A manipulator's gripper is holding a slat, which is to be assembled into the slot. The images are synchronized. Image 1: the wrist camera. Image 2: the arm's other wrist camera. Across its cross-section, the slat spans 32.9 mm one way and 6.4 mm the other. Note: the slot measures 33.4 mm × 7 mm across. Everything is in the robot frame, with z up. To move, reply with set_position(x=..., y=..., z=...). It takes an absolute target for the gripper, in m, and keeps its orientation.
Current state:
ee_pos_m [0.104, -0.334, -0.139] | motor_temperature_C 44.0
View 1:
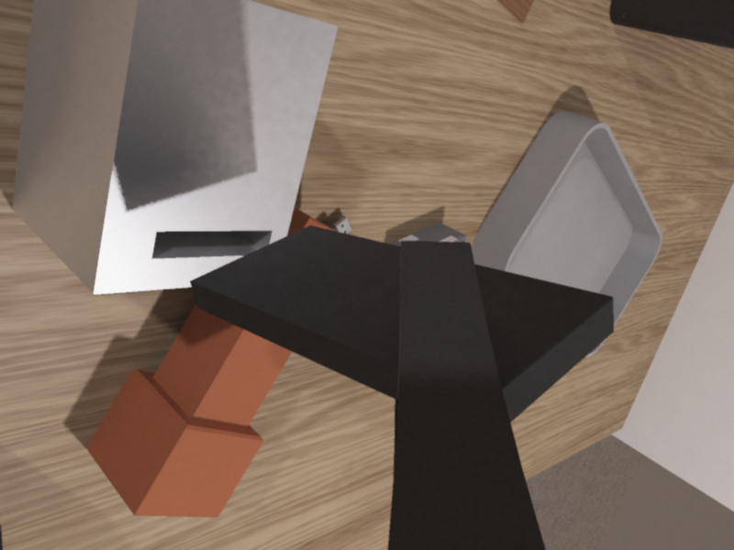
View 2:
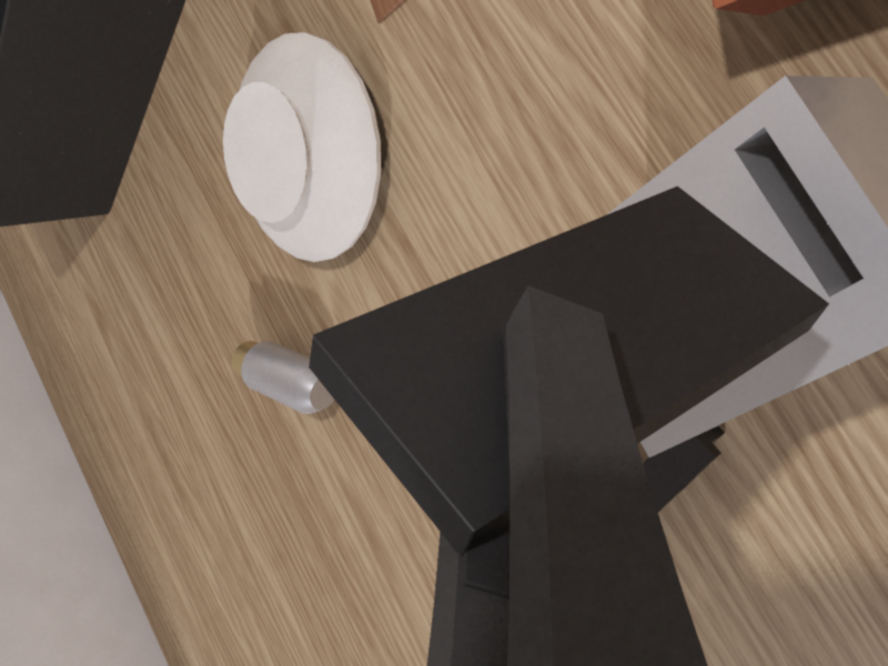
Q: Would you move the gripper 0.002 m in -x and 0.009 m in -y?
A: set_position(x=0.102, y=-0.343, z=-0.139)
